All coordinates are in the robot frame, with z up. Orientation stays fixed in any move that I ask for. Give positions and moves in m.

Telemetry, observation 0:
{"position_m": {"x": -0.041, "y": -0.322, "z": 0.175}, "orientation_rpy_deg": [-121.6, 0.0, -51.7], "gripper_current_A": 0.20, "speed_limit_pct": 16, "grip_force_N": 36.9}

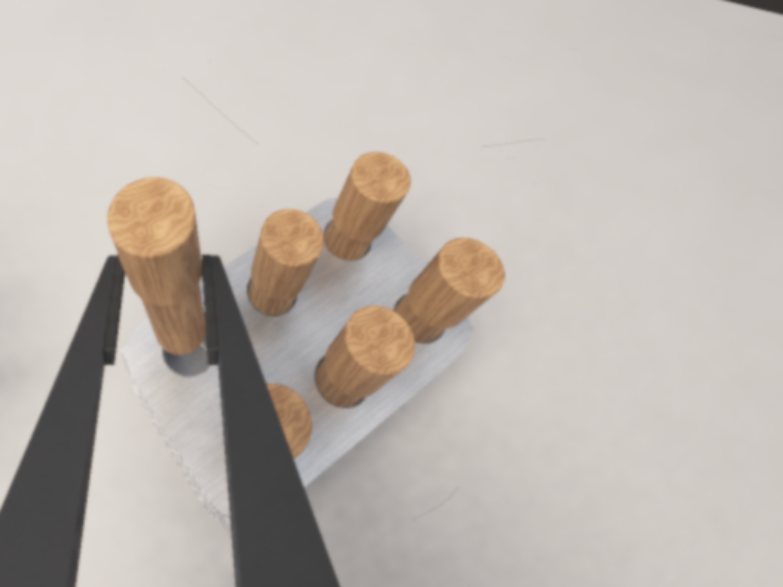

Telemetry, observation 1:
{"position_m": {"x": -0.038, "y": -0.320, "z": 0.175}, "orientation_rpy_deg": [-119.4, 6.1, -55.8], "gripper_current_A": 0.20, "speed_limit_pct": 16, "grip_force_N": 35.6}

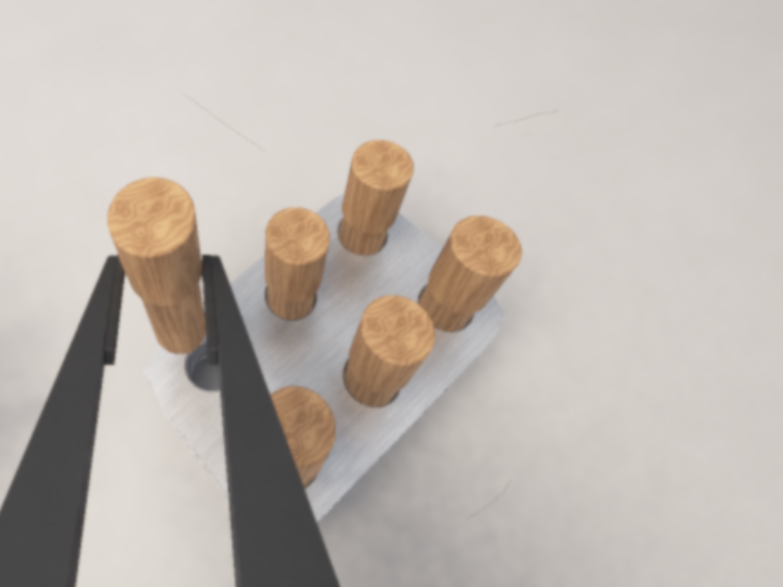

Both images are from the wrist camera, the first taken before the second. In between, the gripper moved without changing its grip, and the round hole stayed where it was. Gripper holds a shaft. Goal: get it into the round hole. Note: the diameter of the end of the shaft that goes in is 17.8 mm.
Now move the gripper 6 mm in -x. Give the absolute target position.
{"x": -0.044, "y": -0.320, "z": 0.175}
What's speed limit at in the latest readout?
16%
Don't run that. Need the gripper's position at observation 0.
{"x": -0.041, "y": -0.322, "z": 0.175}
